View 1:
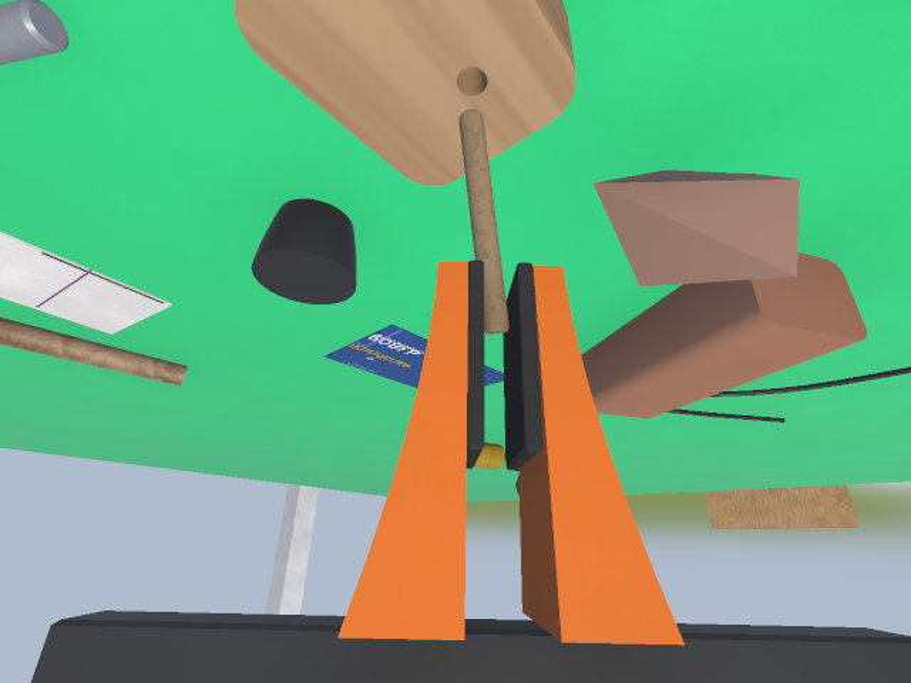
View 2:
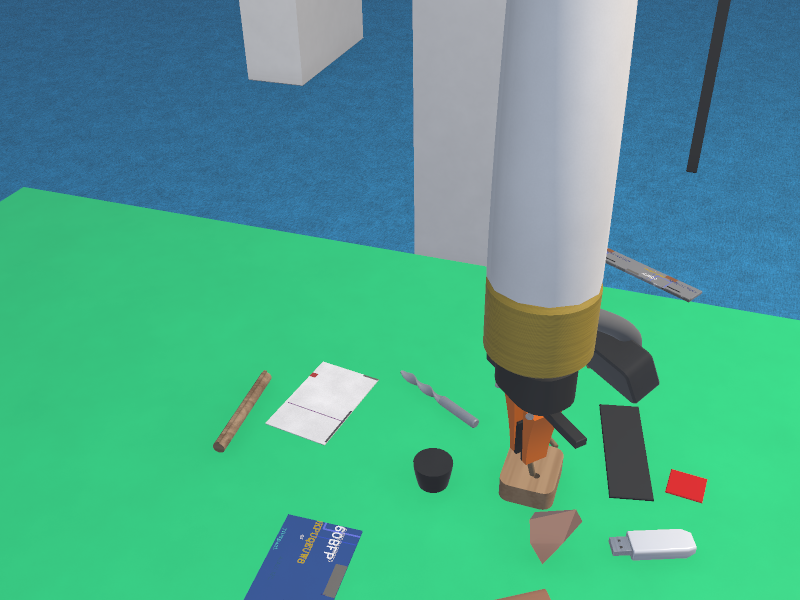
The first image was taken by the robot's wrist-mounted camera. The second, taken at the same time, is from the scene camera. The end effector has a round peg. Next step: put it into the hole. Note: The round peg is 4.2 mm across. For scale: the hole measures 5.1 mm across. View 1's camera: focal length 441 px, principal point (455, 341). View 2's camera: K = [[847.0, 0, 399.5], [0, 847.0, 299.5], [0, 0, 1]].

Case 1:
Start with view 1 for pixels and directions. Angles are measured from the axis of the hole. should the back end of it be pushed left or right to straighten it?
left
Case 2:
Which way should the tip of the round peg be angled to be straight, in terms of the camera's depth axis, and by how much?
Away from the camera, 18°
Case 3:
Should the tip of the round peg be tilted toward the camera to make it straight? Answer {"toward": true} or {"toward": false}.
{"toward": false}
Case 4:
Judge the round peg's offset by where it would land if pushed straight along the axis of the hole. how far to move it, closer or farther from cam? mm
closer, 4 mm
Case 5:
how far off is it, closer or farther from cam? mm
farther, 4 mm
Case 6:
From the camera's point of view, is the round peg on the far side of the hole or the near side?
The far side
